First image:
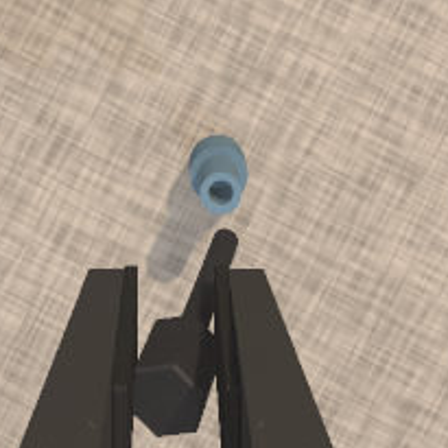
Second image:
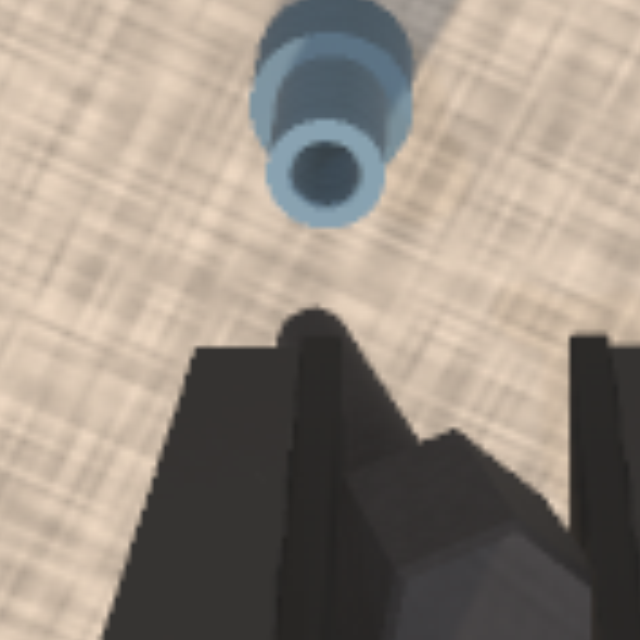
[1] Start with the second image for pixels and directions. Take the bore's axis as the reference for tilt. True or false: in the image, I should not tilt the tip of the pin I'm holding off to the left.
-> True
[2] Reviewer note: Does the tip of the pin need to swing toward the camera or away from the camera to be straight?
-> The tip needs to swing 11° toward the camera.
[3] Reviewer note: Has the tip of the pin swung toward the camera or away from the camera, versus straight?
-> The tip has swung 11° away from the camera.
